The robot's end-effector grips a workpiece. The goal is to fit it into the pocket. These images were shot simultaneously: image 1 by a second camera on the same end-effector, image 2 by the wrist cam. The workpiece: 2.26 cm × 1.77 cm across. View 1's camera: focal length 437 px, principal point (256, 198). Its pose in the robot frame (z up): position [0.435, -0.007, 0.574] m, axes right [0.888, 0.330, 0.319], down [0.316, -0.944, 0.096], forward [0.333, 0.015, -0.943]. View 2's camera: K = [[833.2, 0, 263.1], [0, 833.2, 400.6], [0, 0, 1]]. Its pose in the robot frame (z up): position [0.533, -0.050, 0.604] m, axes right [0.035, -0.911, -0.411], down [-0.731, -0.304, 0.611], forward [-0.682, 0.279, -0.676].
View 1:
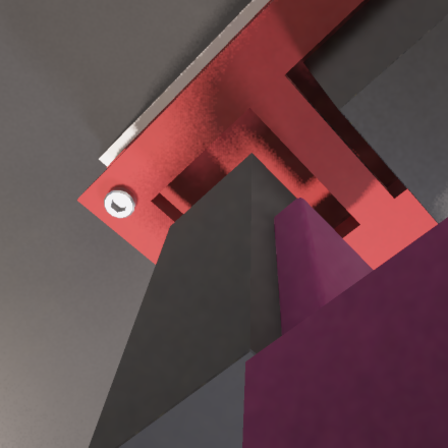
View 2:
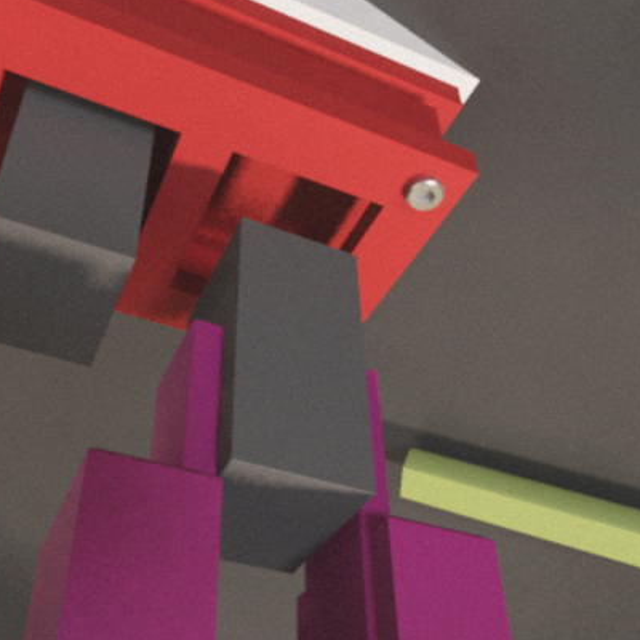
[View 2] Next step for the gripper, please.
It's lined up and straight, so slide it straight in.
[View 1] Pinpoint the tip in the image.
(260, 238)
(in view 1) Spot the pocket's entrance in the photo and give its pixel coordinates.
(257, 212)
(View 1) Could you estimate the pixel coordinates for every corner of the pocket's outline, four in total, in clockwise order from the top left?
(150, 201), (249, 107), (360, 224), (262, 299)
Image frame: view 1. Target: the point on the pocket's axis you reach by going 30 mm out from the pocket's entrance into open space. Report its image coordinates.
(257, 327)
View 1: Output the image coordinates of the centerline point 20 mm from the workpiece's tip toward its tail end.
(263, 322)
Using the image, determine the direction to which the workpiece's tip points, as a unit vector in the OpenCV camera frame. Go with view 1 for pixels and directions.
[-0.01, -0.41, 0.91]
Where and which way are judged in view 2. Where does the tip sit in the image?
(268, 289)
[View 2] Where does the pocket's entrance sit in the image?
(270, 249)
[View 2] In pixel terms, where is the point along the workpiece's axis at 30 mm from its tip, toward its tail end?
(266, 457)
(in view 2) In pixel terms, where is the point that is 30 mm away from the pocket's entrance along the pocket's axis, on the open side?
(269, 402)
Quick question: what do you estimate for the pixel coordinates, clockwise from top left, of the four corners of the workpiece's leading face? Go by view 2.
(241, 216), (356, 255), (290, 350), (187, 320)
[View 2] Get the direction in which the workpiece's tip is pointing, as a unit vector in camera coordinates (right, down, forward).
[0.01, -0.79, 0.61]
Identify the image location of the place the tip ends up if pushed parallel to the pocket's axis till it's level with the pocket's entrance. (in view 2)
(268, 246)
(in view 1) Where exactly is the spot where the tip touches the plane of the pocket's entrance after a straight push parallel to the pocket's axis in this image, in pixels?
(260, 212)
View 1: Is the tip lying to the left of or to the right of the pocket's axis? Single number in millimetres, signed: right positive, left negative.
+0.5
